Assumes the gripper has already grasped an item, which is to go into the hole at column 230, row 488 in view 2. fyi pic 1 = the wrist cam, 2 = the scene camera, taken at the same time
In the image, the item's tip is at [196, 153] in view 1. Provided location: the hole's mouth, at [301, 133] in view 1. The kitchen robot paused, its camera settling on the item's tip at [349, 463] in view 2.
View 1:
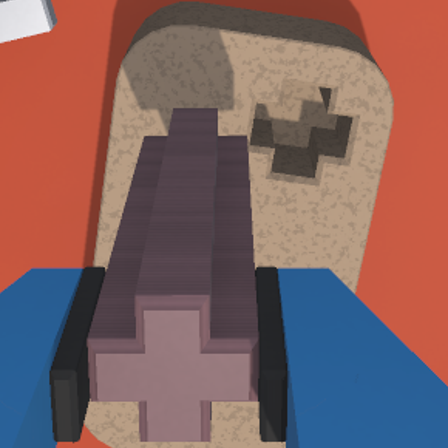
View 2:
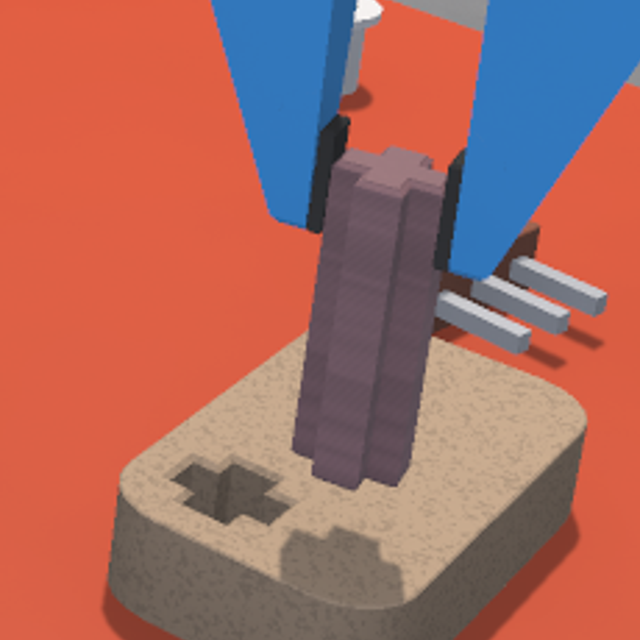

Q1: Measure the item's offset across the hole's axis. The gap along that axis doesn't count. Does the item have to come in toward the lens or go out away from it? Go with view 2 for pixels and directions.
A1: out
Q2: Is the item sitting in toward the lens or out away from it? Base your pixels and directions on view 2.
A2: in
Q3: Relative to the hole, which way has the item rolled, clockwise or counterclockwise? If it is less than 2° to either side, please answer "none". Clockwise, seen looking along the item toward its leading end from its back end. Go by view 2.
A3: Counterclockwise
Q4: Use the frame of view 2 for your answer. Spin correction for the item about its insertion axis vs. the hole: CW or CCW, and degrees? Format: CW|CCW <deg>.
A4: CW 9
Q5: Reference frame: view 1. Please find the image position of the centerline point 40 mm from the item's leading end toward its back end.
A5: [176, 342]
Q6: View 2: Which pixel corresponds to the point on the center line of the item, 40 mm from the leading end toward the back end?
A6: [390, 196]
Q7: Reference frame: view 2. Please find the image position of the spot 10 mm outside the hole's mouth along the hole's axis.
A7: [238, 426]
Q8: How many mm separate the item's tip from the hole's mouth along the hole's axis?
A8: 11.2 mm
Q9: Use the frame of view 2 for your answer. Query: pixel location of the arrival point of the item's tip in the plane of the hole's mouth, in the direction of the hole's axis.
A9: [338, 534]
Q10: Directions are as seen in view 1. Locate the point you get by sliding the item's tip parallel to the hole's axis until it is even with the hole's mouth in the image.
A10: [199, 123]
